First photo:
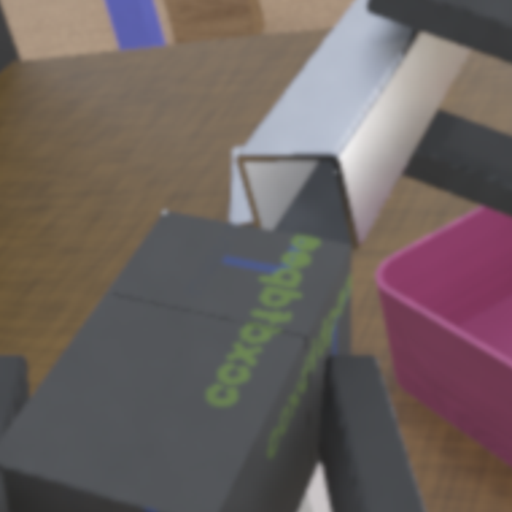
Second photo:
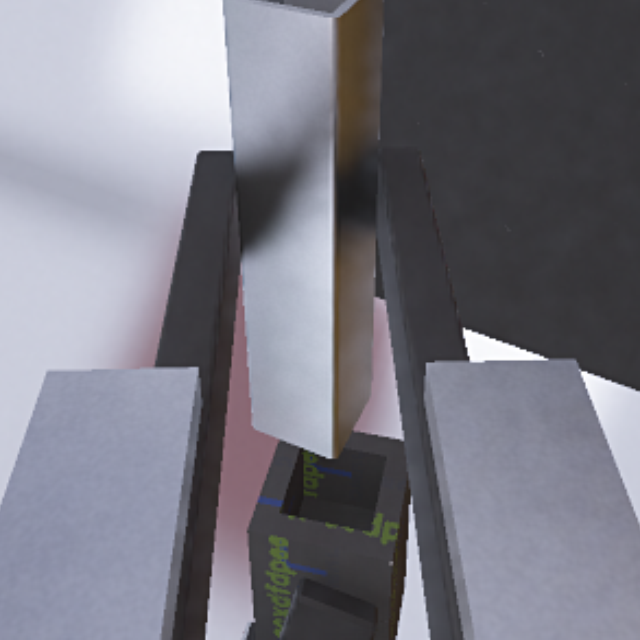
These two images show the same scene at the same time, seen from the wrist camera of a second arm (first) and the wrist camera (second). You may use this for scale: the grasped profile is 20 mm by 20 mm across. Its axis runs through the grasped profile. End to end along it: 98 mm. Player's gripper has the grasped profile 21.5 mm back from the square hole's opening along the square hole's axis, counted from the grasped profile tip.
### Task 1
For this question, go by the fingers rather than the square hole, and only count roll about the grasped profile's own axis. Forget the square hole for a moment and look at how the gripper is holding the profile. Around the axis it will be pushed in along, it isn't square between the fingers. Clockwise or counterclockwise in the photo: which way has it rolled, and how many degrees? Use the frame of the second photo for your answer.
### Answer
clockwise, 26 degrees
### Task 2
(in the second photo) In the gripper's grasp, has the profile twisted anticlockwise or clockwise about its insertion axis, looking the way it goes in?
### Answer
Clockwise
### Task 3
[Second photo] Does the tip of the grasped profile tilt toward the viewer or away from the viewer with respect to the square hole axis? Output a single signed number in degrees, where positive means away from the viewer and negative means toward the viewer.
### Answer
2
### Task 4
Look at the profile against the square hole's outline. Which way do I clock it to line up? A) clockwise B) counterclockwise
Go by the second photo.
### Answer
B
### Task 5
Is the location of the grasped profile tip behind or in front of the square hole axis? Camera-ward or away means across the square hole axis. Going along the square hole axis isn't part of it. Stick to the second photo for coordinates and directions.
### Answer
behind
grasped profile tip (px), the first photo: x=297, y=202
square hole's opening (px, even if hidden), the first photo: x=260, y=302
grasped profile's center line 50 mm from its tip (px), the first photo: x=386, y=67
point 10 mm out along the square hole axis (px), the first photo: x=281, y=265
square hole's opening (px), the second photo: x=334, y=483
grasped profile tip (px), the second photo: x=313, y=408
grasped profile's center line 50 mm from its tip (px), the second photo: x=309, y=224
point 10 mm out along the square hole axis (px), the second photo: x=334, y=453
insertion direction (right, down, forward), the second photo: [0.01, 0.88, 0.48]
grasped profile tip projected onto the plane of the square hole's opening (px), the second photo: x=314, y=476
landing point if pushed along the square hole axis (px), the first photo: x=253, y=278
